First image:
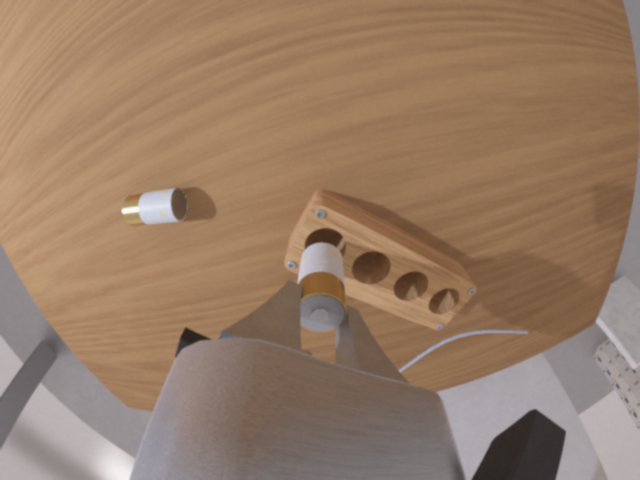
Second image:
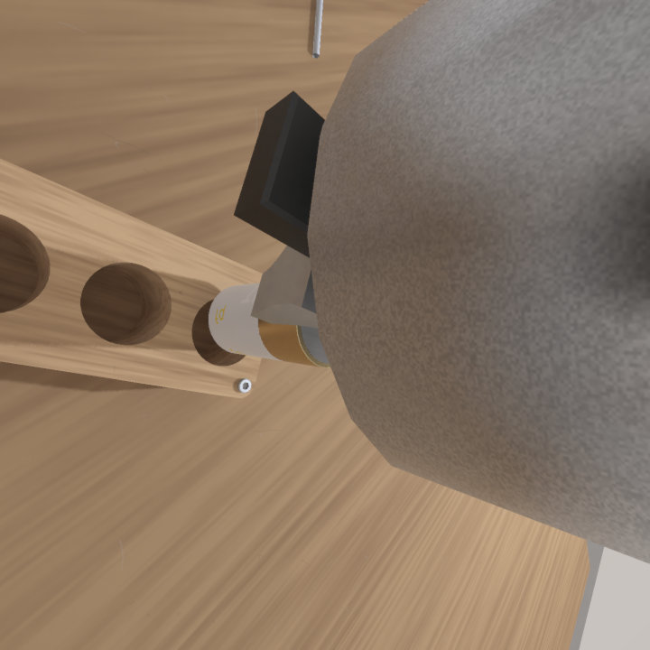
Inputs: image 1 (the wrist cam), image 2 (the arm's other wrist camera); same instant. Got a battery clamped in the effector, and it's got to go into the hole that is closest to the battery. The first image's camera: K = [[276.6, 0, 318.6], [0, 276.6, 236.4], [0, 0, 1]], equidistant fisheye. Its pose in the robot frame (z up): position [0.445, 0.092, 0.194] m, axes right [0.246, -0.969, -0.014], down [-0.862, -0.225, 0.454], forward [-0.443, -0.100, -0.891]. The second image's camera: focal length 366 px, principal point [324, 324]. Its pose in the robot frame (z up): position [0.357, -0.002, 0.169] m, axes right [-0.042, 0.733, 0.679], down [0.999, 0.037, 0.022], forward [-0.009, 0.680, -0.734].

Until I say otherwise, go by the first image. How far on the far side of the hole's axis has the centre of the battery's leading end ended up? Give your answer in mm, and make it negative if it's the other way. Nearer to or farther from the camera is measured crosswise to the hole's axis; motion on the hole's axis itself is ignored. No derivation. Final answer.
4.6
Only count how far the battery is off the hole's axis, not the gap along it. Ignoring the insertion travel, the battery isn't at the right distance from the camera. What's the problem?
It's too far from the camera.
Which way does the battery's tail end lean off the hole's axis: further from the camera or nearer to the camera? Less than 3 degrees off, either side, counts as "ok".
ok
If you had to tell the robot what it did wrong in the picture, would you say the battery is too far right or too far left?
I'd say it's too far left.
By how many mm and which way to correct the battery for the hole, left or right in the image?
2.1 mm right
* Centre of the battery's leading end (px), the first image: [322, 260]
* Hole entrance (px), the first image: [325, 247]
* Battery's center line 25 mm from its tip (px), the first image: [321, 283]
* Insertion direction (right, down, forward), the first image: [0.01, -0.45, 0.89]
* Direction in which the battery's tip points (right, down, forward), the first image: [0.03, -0.45, 0.89]
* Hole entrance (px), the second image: [225, 331]
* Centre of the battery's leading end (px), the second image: [240, 319]
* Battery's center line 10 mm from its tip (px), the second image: [254, 319]
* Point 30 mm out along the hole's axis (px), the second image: [268, 334]
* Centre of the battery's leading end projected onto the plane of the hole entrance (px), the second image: [228, 319]
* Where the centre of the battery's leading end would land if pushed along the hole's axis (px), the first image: [322, 253]
